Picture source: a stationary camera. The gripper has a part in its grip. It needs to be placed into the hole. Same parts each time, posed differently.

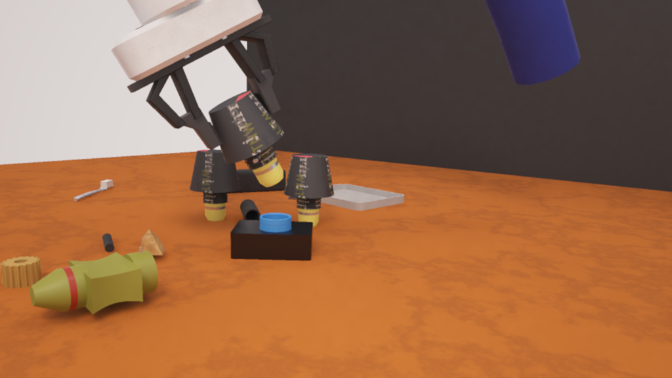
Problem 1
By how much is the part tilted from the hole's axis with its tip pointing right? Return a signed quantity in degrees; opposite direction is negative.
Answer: 28
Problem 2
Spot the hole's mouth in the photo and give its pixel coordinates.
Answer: [275, 216]

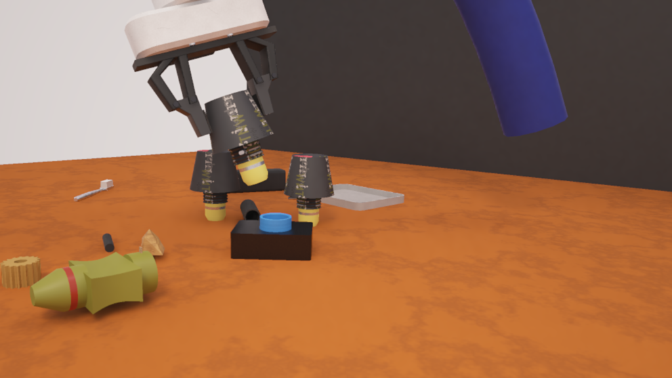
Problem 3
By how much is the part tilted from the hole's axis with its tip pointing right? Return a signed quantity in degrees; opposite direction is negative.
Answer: 20
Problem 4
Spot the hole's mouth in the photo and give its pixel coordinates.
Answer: [275, 216]

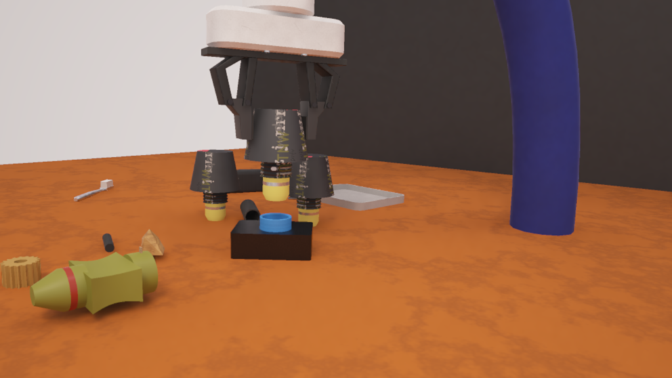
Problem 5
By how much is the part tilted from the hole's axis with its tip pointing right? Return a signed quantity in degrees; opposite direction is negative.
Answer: 0
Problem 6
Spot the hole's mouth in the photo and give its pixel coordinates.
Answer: [275, 216]

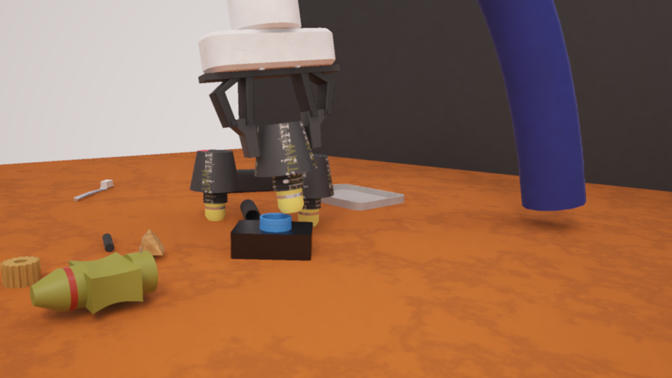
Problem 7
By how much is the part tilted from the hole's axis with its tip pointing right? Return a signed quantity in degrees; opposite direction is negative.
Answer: 9
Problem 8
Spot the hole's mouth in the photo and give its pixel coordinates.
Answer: [275, 216]

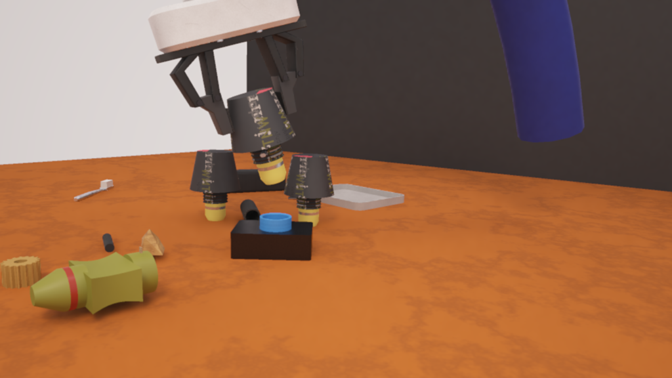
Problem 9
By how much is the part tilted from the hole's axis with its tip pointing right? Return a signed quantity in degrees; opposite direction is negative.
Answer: 16
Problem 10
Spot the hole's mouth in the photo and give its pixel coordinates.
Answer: [275, 216]

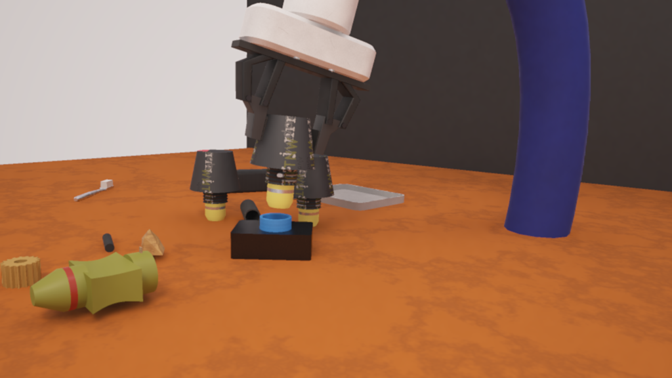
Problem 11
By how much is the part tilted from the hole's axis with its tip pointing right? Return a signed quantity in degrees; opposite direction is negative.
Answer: -4
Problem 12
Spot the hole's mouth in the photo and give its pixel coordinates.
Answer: [275, 216]

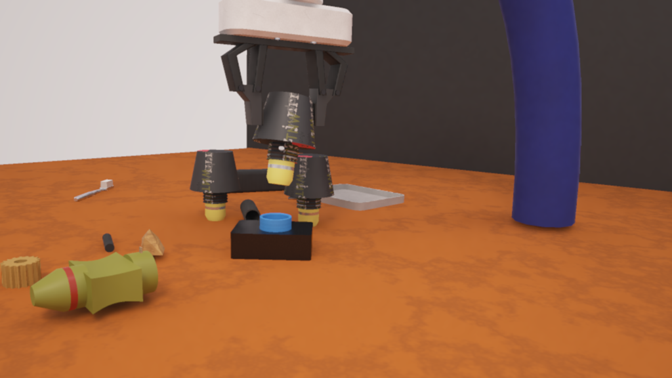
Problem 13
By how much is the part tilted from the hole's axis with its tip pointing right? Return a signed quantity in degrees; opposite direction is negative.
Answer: -7
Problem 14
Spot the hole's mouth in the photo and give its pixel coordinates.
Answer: [275, 216]

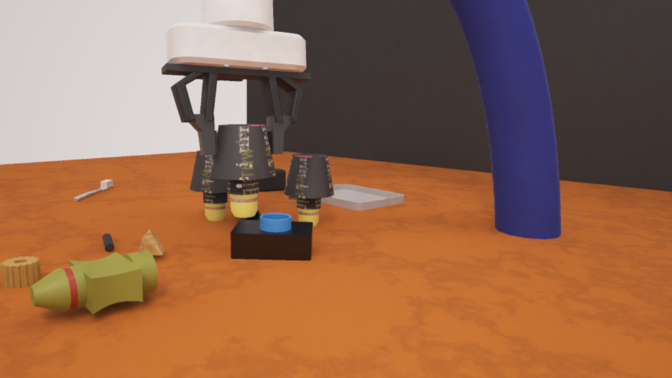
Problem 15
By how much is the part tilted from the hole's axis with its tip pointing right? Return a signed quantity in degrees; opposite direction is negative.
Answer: 2
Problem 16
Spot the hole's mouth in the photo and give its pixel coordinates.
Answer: [275, 216]
